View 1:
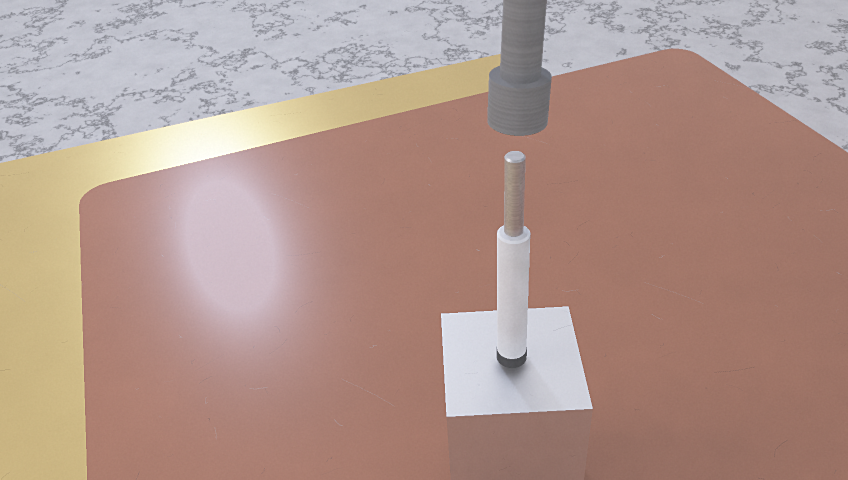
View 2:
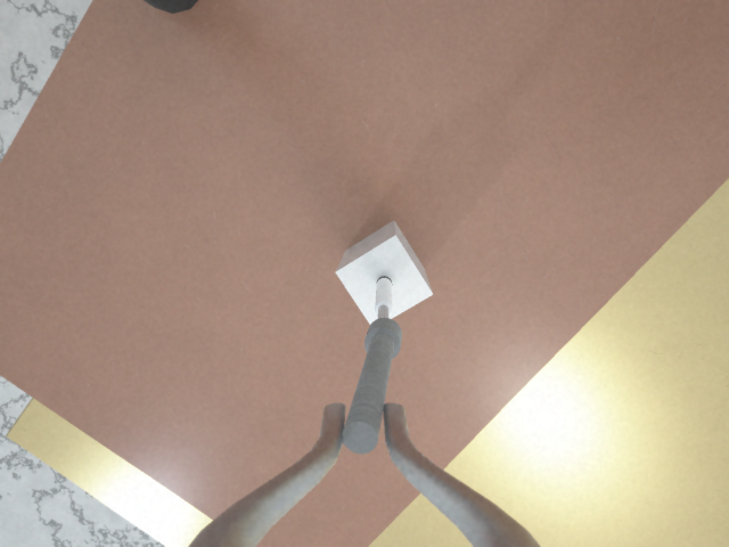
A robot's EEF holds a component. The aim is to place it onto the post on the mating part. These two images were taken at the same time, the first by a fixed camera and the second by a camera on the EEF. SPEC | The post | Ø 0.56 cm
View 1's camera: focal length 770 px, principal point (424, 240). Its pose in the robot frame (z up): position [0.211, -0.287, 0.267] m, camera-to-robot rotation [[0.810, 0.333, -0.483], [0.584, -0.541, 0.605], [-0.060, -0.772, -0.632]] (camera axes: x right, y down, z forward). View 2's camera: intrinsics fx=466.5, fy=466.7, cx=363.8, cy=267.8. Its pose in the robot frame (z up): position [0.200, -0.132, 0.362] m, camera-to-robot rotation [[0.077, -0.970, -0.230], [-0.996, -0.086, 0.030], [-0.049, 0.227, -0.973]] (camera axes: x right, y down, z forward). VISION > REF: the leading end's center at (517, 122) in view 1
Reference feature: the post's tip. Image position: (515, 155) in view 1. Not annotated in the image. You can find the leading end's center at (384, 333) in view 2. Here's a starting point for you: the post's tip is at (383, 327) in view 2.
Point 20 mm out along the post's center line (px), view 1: (516, 88)
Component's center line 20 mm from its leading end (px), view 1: (521, 47)
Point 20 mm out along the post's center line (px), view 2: (382, 343)
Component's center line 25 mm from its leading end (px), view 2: (379, 356)
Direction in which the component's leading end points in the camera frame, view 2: [0.13, -0.22, 0.97]
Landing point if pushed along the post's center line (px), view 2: (385, 325)
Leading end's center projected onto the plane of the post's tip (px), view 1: (516, 158)

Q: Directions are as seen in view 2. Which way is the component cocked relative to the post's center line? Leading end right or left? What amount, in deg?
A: Right, 5 deg

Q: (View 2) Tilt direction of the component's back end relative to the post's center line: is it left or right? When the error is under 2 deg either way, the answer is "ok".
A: Left

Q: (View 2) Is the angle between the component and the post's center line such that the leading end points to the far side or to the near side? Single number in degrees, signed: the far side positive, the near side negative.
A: 0

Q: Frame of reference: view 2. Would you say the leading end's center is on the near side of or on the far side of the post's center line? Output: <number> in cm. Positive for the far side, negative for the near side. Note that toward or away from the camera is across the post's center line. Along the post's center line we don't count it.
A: -0.09

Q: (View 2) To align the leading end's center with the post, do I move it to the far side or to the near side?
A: Far side
